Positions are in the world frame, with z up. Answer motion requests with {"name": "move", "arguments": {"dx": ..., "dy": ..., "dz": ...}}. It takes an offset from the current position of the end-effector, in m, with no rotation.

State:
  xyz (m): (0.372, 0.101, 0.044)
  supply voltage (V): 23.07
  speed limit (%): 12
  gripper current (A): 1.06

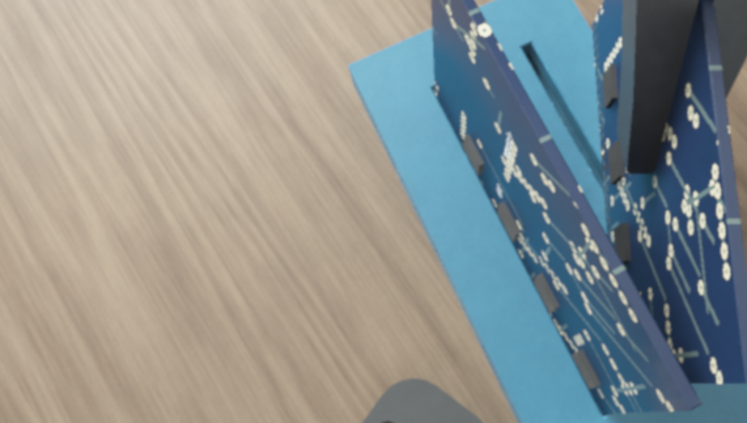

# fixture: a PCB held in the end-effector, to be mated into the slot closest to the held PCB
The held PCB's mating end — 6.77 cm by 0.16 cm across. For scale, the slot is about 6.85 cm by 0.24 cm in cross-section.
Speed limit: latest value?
12%
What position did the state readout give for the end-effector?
(0.372, 0.101, 0.044)
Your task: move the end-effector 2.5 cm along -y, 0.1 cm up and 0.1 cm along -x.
{"name": "move", "arguments": {"dx": -0.001, "dy": -0.025, "dz": 0.001}}
